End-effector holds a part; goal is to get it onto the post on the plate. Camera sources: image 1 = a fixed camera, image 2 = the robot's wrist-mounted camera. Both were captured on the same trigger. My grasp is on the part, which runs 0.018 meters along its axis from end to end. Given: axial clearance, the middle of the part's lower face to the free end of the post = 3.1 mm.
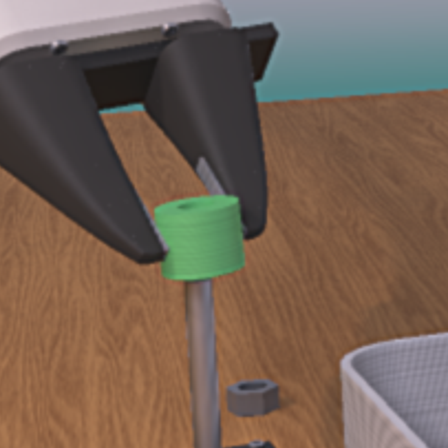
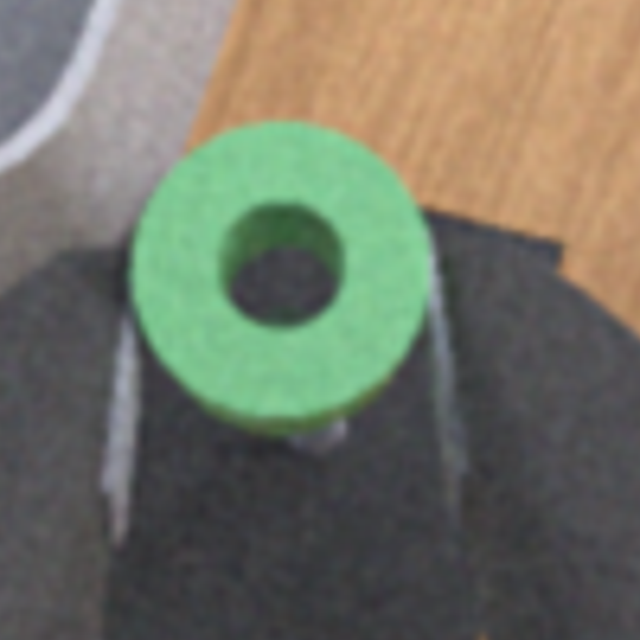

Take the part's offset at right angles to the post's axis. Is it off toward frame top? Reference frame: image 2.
Yes
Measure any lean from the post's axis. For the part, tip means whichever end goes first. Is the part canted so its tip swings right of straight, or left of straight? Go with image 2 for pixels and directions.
Left
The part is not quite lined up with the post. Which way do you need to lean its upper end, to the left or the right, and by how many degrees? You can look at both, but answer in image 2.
To the left, 3°
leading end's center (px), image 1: (203, 269)
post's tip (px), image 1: (197, 279)
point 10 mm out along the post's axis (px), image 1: (195, 243)
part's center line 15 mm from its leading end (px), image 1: (197, 215)
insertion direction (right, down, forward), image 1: [0.04, 0.99, 0.12]
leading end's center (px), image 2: (284, 302)
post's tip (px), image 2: (288, 349)
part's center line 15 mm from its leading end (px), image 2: (282, 271)
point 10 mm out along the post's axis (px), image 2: (281, 330)
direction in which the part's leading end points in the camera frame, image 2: [-0.01, 0.32, 0.95]
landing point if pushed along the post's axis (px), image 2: (286, 308)
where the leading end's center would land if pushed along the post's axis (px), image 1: (204, 281)
